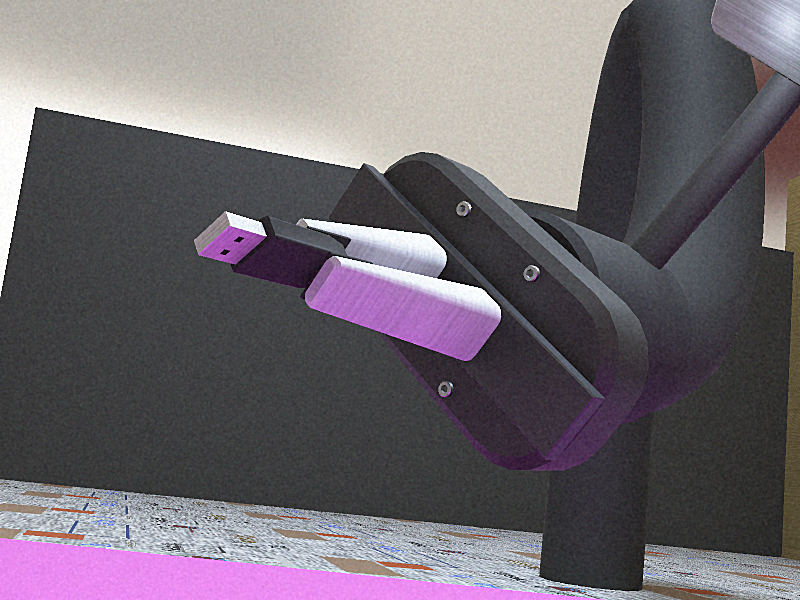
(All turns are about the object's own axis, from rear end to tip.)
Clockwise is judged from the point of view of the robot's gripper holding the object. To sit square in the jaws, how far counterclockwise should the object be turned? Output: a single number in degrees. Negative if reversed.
-18
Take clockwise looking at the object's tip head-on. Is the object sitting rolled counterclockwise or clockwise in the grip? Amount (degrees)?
clockwise, 18°
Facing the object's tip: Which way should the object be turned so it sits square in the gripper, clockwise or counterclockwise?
counterclockwise
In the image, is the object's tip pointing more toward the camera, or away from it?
toward
